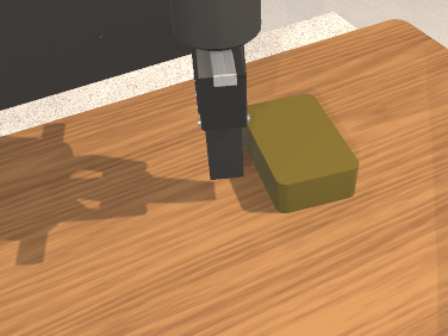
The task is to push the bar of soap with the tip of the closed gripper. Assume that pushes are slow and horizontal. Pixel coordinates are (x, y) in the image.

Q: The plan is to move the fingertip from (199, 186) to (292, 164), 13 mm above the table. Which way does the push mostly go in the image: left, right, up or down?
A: right

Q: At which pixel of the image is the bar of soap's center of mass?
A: (296, 149)

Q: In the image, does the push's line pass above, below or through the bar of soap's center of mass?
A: Below it

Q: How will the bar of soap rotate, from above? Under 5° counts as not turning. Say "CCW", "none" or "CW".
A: CCW
